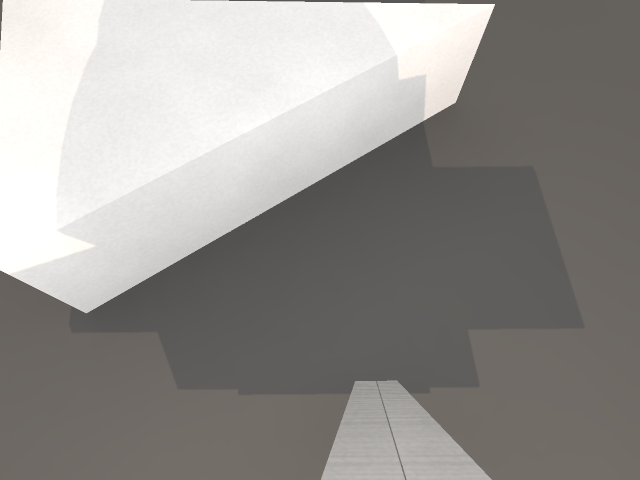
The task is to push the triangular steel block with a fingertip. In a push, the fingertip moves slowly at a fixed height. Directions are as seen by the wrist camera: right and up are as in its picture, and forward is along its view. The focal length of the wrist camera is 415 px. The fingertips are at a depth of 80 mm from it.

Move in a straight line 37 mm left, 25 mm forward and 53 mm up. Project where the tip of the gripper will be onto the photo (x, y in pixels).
(215, 148)

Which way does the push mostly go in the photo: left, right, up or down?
up

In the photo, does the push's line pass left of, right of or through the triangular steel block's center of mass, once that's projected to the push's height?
Through it

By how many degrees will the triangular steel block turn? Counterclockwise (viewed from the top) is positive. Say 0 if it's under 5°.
0
